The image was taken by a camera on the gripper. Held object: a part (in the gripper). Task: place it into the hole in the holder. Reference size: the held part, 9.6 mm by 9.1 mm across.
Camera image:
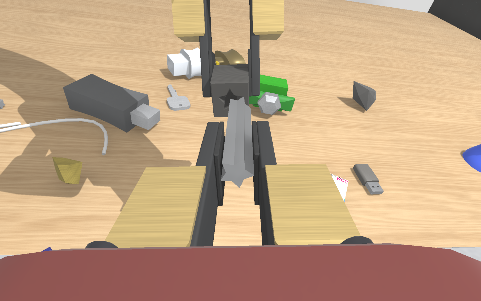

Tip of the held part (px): (238, 106)
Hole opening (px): (230, 100)
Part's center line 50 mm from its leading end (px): (236, 169)
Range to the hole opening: 12.8 cm
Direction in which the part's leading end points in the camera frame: [0.00, -0.50, 0.87]
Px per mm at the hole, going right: 2.2
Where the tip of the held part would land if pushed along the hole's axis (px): (239, 100)
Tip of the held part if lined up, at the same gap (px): (230, 107)
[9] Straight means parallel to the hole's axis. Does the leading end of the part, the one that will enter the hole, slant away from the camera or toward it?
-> away
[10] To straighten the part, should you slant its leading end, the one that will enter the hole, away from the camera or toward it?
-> toward
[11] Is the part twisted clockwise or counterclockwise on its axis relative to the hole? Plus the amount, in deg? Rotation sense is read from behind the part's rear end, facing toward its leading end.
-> Clockwise, 27°
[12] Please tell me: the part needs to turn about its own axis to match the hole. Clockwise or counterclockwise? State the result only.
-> Counterclockwise
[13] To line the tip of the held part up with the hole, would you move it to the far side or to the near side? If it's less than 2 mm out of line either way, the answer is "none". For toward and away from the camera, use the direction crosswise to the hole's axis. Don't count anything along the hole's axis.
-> none
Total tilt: 7°
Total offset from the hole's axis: 4 mm
